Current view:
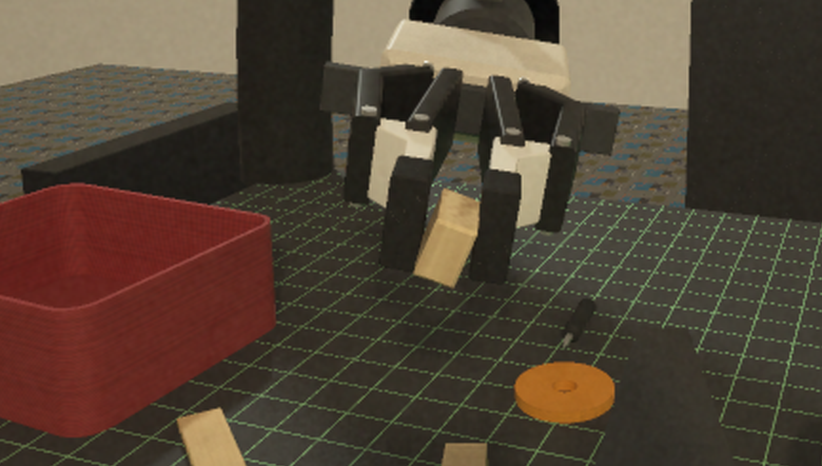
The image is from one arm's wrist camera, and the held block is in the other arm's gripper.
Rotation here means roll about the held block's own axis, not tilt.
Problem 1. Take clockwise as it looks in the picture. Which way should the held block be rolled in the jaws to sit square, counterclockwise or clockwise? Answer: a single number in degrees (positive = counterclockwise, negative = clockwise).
13
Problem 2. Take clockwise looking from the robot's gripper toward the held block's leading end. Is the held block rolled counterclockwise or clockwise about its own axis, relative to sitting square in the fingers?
Counterclockwise
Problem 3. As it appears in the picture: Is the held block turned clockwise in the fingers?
Yes
